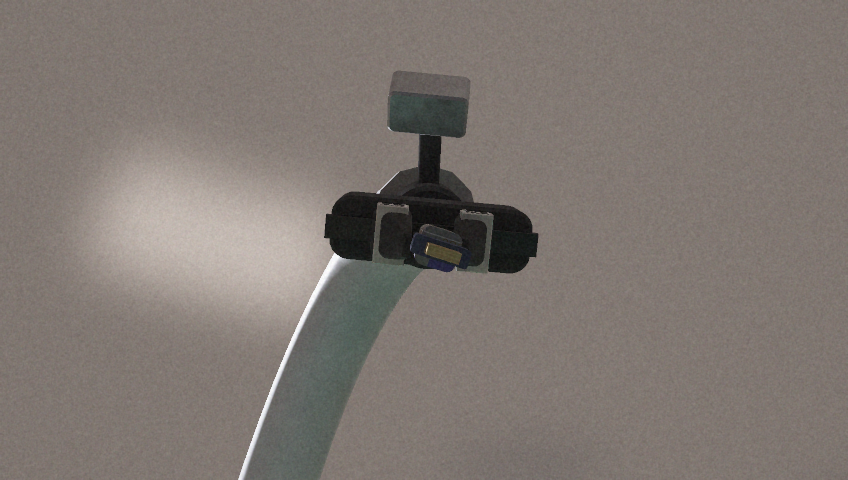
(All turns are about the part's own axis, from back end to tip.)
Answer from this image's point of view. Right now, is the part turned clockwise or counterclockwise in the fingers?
Clockwise
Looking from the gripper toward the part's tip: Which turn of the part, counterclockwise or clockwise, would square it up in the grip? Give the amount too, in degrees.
13 degrees clockwise
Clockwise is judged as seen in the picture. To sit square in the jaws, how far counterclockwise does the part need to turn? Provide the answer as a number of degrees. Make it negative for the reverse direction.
13
